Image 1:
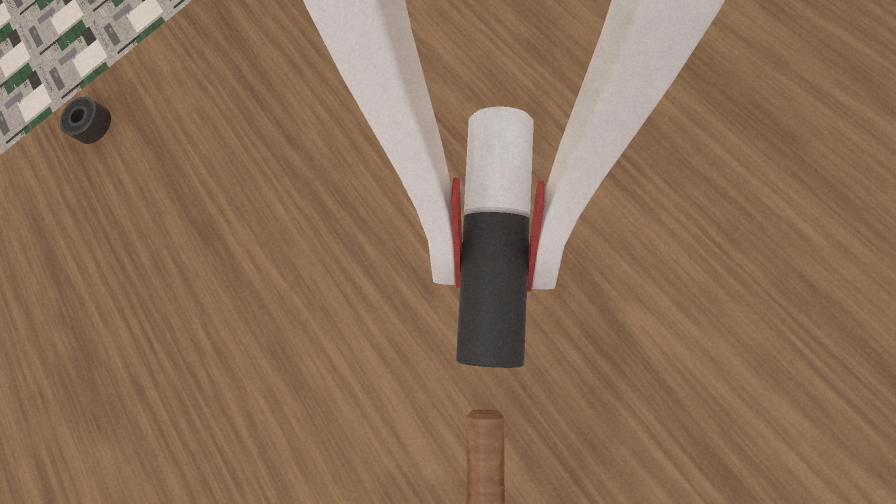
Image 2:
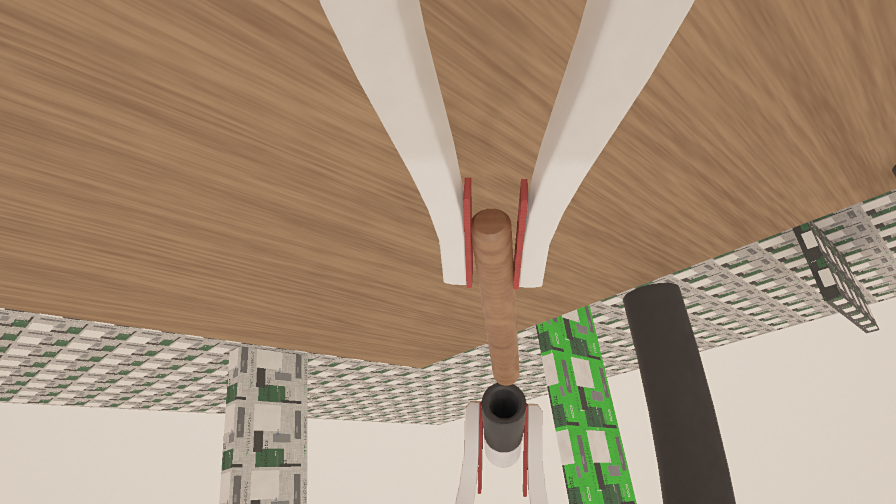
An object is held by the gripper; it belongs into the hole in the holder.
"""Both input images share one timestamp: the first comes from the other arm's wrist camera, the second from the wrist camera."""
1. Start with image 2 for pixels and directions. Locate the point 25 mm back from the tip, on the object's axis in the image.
(502, 339)
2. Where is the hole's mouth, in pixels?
(503, 402)
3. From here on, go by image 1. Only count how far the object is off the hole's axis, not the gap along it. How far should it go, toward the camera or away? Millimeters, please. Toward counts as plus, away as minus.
+5.6 mm
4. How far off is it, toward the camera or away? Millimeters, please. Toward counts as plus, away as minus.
-5.6 mm
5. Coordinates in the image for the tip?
(485, 411)
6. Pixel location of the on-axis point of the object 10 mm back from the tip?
(485, 457)
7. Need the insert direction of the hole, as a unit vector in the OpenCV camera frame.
[0.06, -0.99, 0.11]
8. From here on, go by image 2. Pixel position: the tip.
(506, 373)
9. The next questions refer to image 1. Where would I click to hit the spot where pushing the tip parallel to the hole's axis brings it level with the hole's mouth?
(487, 361)
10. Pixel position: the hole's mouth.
(489, 364)
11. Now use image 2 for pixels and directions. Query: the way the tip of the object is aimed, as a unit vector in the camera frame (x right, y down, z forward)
[0.13, 0.57, 0.81]
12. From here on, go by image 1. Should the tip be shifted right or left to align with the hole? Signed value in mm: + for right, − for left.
+0.6
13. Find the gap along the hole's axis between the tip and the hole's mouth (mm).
11.2
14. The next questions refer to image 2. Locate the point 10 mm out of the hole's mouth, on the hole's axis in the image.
(504, 391)
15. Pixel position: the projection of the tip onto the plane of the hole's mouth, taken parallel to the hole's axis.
(505, 386)
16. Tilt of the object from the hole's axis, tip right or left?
Right
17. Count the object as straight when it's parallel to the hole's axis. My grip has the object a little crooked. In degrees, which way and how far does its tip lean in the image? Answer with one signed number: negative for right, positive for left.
-3°
